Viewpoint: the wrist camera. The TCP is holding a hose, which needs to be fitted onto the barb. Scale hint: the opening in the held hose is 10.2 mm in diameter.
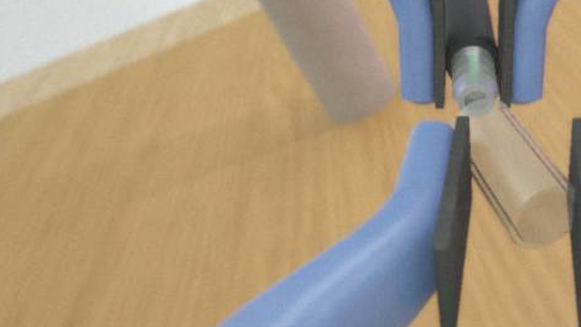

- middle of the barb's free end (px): (476, 101)
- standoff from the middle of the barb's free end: 12.1 mm
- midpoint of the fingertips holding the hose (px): (520, 158)
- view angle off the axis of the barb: 31°
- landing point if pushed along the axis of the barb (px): (477, 93)
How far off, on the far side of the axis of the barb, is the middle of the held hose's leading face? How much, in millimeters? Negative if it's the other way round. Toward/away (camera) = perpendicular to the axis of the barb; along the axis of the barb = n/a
-1.7
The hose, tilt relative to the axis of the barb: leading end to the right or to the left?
left
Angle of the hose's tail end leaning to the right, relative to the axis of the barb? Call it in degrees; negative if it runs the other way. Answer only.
19
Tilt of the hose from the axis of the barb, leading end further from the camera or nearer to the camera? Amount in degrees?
3° nearer
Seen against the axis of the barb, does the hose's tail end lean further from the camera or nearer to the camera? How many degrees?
3° further
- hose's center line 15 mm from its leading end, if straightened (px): (485, 176)
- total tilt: 19°
